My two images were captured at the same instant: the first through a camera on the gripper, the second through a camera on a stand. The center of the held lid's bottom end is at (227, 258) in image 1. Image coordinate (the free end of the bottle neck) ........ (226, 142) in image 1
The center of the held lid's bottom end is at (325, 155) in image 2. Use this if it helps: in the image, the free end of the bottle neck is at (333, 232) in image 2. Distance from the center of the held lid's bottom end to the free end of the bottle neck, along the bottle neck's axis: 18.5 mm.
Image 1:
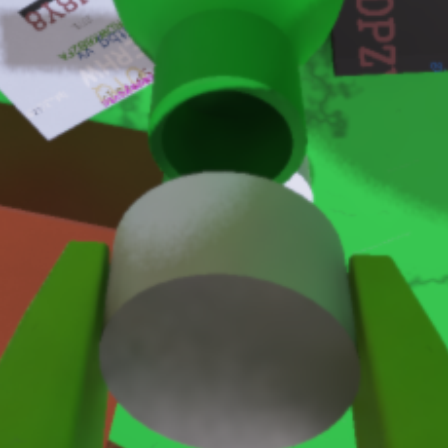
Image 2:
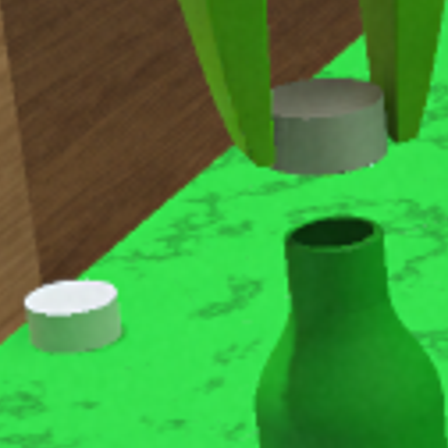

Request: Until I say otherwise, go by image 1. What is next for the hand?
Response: It's lined up and straight, so guide it straight on.
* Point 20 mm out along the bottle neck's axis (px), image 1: (227, 269)
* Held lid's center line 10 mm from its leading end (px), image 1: (227, 337)
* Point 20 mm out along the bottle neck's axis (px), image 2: (324, 148)
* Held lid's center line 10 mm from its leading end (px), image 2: (321, 112)
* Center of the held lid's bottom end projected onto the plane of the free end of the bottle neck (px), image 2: (333, 232)
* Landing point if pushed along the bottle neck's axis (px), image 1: (226, 142)
